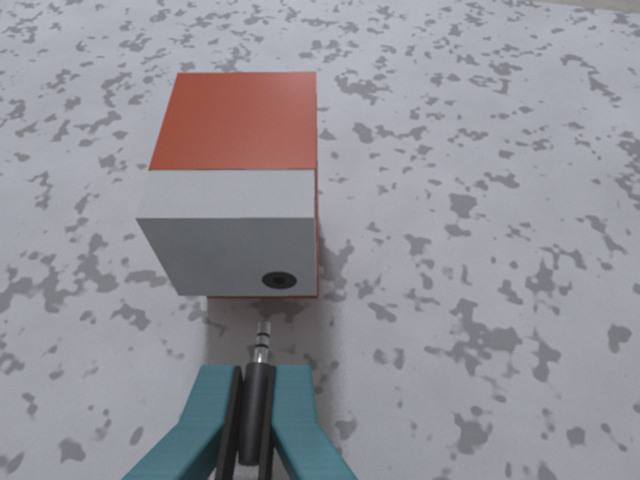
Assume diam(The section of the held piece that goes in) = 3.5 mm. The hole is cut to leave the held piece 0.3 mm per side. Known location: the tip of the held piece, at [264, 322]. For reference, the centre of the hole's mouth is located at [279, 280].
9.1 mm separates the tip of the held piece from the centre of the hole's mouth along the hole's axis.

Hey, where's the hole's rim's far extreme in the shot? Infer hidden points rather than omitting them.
[279, 284]

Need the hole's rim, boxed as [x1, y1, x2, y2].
[272, 276, 286, 284]

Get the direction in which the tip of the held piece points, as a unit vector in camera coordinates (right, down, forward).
[0.03, -0.77, 0.64]

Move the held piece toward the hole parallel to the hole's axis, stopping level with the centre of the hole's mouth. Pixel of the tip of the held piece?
[266, 294]

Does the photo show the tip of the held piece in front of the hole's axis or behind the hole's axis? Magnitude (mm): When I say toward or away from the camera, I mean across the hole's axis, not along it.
9 mm behind

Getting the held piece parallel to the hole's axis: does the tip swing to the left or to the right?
left

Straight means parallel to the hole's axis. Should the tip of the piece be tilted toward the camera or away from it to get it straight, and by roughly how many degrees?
Toward the camera, 5°

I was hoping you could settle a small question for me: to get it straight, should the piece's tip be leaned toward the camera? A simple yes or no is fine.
Yes
